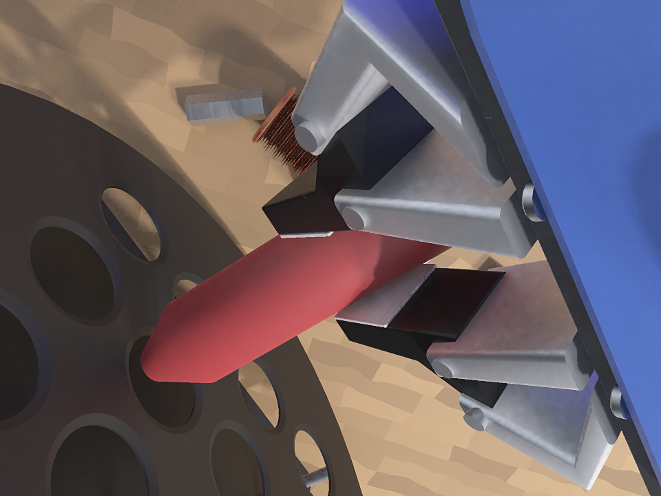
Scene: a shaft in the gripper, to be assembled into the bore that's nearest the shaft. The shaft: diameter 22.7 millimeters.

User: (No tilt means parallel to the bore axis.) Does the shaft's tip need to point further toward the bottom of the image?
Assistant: No

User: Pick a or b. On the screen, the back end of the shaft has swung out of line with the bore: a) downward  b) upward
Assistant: b

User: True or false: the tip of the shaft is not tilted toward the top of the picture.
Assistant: True

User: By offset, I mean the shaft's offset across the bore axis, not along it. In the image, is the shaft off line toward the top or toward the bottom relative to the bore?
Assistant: Toward the top

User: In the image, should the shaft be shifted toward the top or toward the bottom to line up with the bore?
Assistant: Toward the bottom

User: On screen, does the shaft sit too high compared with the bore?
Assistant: Yes

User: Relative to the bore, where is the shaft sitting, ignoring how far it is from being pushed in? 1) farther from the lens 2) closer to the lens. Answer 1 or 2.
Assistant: 2

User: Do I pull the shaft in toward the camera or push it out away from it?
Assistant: Push it out away from the camera, 5 mm.
